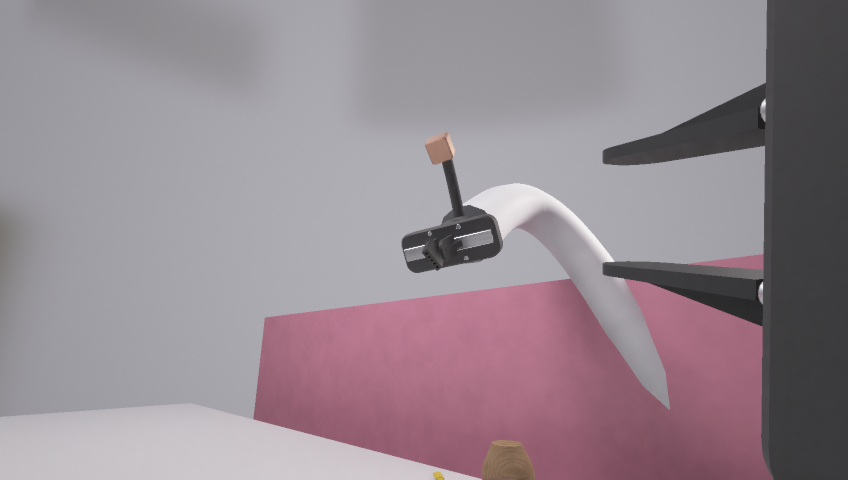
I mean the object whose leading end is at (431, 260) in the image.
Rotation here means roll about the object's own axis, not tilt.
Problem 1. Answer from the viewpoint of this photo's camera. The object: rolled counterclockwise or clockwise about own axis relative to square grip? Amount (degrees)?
18 degrees counterclockwise
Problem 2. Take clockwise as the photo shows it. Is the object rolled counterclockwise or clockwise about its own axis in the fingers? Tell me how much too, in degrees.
18 degrees counterclockwise
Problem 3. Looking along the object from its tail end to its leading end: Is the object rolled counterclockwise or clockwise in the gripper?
clockwise
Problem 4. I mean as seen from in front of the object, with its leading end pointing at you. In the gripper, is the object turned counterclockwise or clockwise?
counterclockwise
